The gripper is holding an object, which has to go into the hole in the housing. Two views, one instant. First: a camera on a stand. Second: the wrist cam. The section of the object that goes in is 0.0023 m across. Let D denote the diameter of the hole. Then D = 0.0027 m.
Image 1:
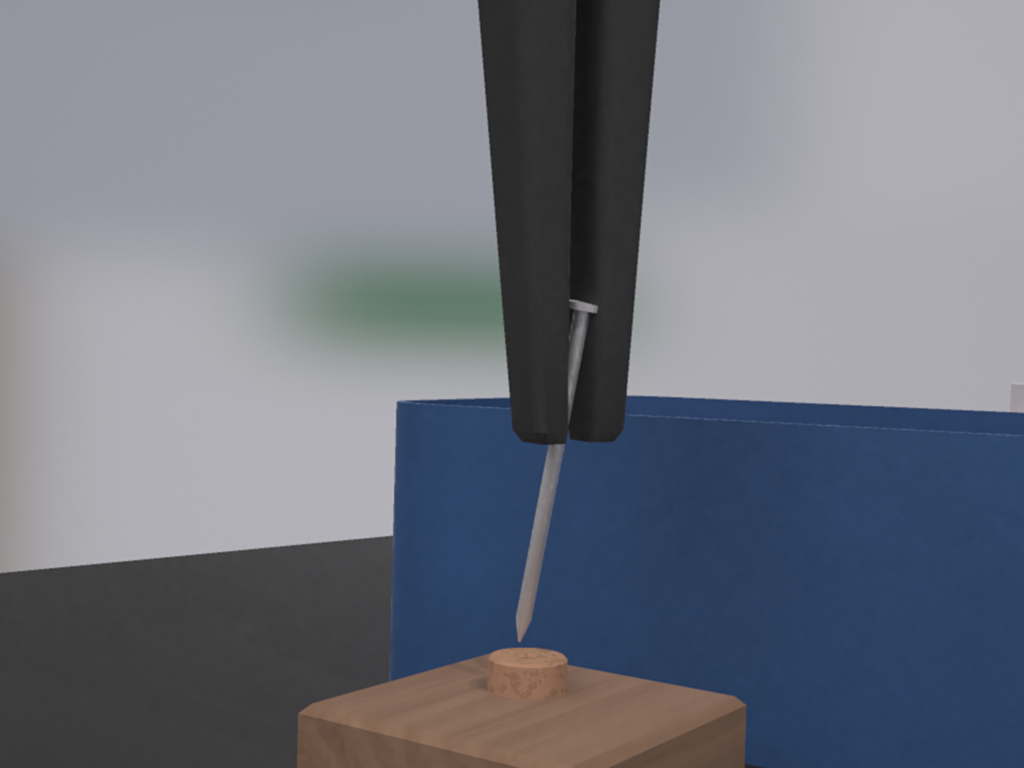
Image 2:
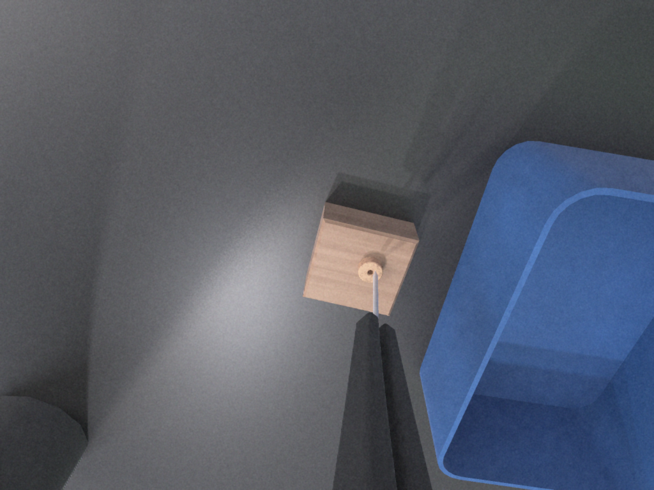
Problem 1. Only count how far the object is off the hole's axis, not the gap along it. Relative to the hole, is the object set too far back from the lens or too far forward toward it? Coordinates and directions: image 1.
Too far back from the lens, 2.7 mm.
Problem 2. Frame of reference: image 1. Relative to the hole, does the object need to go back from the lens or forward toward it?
Forward toward the lens, 2.7 mm.
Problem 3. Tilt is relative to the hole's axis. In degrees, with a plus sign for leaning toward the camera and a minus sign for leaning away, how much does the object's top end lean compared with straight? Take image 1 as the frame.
+5.9°
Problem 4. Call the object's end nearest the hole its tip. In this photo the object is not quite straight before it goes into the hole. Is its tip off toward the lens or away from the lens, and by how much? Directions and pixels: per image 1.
Away from the lens, 5.9°
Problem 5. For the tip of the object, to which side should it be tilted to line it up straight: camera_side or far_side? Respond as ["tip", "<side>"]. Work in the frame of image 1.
["tip", "camera_side"]
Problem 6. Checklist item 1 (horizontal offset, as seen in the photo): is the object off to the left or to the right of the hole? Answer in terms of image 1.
Left
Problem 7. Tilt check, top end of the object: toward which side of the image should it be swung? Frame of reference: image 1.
Left
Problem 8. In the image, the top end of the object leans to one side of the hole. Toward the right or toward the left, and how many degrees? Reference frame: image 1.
Toward the right, 8.9°
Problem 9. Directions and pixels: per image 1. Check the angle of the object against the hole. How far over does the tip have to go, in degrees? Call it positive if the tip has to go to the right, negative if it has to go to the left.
+8.9°
